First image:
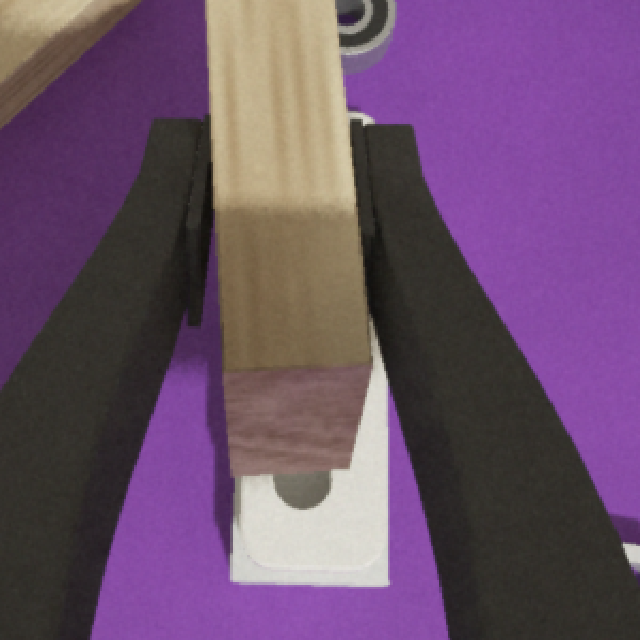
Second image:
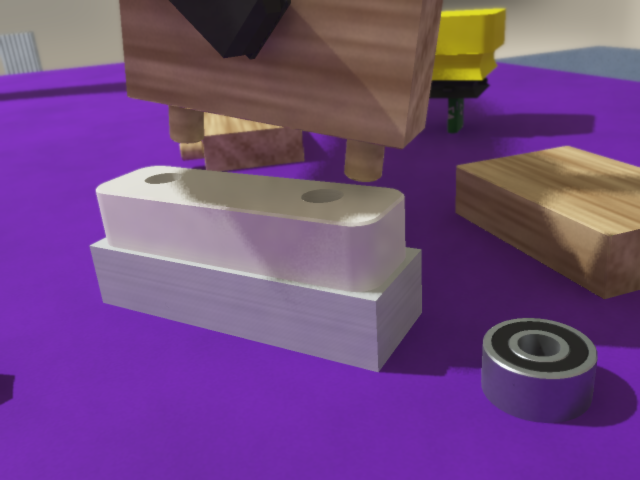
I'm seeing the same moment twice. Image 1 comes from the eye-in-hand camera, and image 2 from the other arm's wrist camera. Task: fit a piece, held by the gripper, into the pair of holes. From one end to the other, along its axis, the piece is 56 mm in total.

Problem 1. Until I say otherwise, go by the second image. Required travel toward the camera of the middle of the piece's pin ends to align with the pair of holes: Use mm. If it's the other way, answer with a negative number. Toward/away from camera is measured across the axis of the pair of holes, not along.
0.1
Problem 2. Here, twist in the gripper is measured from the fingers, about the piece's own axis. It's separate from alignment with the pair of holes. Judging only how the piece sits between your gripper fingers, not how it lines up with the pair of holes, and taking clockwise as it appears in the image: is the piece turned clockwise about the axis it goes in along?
No
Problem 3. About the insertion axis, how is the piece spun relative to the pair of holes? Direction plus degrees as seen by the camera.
CCW 5.0°
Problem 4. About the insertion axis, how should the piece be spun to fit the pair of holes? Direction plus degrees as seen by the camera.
CW 5.0°
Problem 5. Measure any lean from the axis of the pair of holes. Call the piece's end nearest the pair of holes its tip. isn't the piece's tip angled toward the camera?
no
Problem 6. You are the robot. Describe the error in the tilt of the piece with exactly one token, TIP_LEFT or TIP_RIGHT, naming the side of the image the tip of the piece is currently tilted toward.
TIP_LEFT
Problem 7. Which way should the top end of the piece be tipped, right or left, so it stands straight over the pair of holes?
It should be tipped left.
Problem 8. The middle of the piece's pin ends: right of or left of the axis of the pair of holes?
Right
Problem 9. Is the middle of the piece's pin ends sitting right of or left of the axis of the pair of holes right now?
Right
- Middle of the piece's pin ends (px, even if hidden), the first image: (274, 284)
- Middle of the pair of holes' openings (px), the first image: (305, 335)
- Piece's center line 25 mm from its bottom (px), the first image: (276, 217)
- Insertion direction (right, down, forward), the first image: [0.00, 0.35, 0.94]
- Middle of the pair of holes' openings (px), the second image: (236, 186)
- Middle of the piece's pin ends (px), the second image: (270, 156)
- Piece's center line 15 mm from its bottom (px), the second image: (271, 94)
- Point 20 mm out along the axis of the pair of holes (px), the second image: (226, 103)
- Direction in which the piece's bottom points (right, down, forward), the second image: [-0.06, 0.89, 0.46]
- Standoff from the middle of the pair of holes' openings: 6.5 mm
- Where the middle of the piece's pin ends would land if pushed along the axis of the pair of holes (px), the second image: (272, 182)
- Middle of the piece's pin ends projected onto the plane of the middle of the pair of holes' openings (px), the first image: (274, 293)
